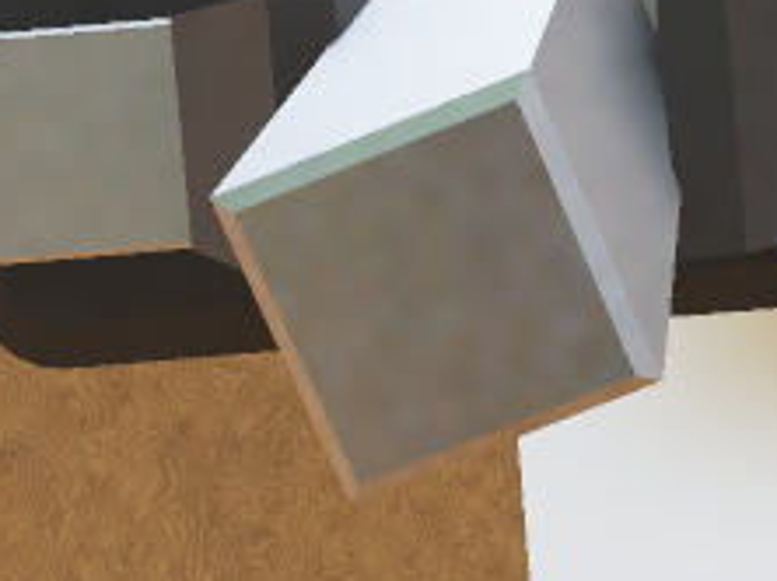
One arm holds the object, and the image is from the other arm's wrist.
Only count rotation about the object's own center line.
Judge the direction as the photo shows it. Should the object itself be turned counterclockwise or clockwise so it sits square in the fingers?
Clockwise

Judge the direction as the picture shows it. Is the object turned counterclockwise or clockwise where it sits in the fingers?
Counterclockwise
